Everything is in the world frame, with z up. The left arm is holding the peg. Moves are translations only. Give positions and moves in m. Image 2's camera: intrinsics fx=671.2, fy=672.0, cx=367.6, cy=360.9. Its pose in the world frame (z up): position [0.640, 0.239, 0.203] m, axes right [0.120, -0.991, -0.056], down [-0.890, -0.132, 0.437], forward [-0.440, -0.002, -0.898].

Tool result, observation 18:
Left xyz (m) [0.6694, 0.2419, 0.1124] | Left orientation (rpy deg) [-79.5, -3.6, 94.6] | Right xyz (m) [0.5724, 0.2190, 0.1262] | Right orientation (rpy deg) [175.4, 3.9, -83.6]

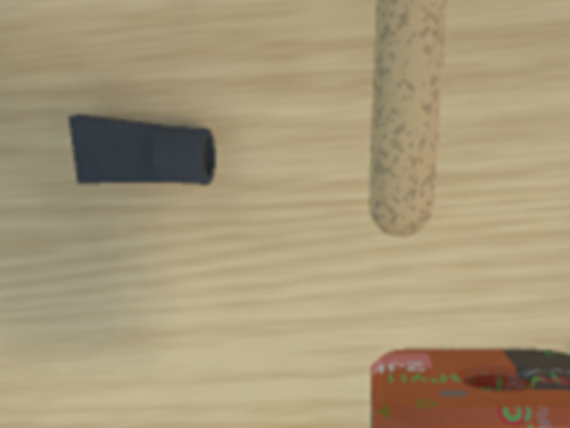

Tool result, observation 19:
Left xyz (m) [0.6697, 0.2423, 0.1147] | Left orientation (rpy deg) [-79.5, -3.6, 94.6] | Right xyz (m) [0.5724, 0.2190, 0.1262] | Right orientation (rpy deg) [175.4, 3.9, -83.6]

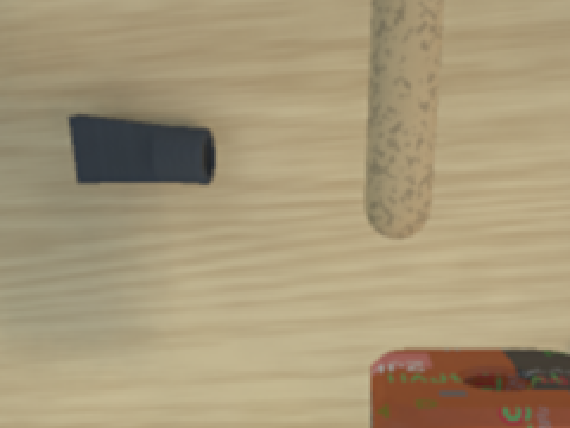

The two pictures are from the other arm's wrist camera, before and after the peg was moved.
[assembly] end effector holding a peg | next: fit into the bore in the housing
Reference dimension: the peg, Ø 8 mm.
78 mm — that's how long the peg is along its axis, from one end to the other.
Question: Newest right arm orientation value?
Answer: [175.4, 3.9, -83.6]

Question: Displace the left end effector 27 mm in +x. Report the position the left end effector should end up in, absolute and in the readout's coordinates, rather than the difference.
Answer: [0.6967, 0.2423, 0.1147]

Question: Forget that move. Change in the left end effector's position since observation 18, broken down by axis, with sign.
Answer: [0.0003, 0.0004, 0.0023]
